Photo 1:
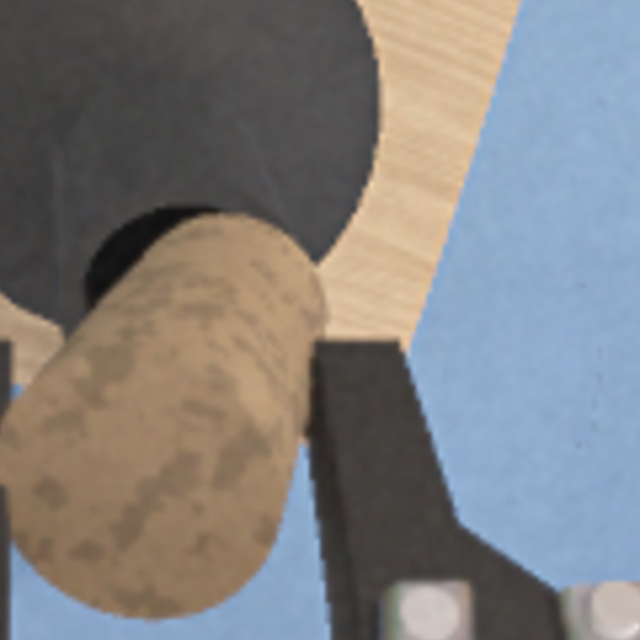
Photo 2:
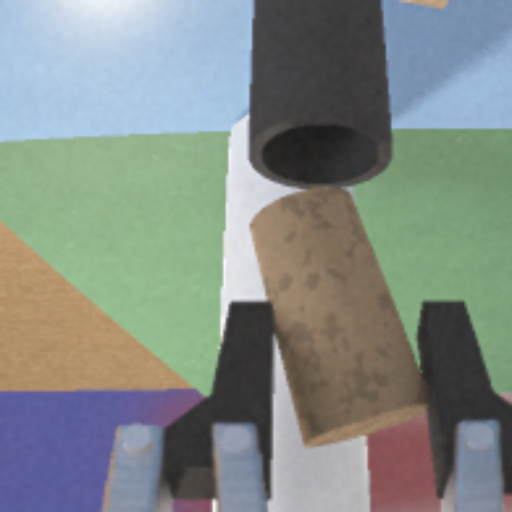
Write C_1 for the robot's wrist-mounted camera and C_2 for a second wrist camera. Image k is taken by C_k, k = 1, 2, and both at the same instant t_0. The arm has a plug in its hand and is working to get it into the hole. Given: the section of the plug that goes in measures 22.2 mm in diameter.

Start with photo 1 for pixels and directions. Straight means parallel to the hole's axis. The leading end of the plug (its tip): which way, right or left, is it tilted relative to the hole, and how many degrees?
Right, 15°

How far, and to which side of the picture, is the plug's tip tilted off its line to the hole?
15° to the right

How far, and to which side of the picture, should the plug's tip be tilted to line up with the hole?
15° to the left

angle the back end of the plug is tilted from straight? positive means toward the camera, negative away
+6°

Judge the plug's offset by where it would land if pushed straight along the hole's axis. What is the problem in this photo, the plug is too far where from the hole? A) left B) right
B

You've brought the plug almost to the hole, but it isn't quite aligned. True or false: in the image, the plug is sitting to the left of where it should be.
False

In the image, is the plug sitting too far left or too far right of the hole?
Right

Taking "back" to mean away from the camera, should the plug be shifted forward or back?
back

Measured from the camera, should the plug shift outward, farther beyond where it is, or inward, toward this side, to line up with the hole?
Outward
